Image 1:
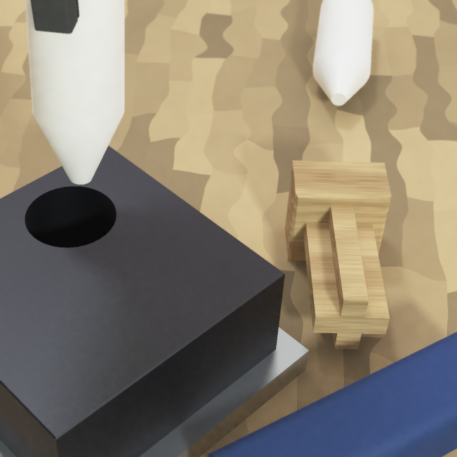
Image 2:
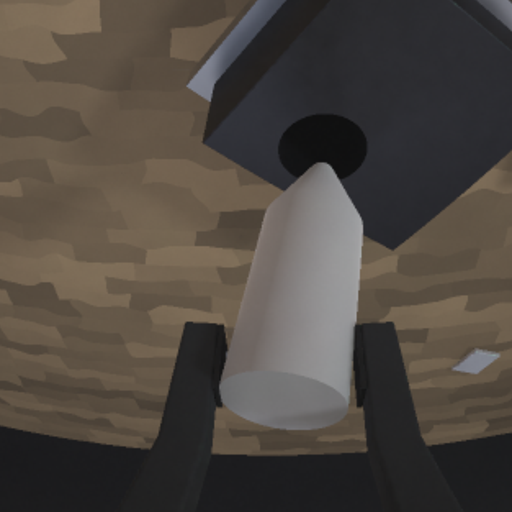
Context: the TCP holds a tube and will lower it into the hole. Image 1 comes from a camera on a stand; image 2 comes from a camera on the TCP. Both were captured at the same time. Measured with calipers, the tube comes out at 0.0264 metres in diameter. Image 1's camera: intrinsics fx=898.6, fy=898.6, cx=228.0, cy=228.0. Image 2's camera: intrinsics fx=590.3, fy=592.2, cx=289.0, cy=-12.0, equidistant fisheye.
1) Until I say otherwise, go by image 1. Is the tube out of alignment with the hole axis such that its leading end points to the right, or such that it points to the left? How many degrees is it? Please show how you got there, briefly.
Leading end at (80, 178)
30 mm back along its center line: (78, 90)
If it were straight, that would be at (73, 98)
The difference has a component of 5.9 px to the right
At about 3.54 px/mm, that's 5.9 / 3.54 = 1.7 mm
Its rear end leans asin(1.7 / 30) = 3° that way, so its leading end points to the left
Final answer: 3° left
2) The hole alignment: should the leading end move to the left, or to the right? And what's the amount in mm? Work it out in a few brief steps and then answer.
Leading end at (80, 178), hole at (70, 215)
Gap along the axis ≈ 15.1 mm
Pushed straight in, it lands at (84, 214)
Its miss has a component of 13.4 px to the right
Scale that way ≈ 3.18 px/mm
Offset = 13.4 / 3.18 = 4.2 mm
Final answer: 4.2 mm left
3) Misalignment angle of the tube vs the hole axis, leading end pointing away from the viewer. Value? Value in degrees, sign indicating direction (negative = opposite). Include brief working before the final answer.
If it were straight, the tube would be seen about 50° from end-on
It's seen about 58° from end-on
Its rear end leans 58 - 50 = 8° away from the viewer, so its leading end points toward the viewer
Final answer: -8
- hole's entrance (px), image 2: (322, 150)
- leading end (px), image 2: (321, 170)
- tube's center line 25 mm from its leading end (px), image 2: (312, 229)
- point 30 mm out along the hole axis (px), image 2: (327, 215)
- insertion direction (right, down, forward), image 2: [0.00, -0.39, 0.92]
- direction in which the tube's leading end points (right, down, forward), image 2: [0.14, -0.37, 0.92]
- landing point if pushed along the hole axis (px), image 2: (319, 140)
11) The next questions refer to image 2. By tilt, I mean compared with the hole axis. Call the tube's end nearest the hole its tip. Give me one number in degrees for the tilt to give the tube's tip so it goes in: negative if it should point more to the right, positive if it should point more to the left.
+8°
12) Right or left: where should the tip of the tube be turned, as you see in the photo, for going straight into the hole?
left
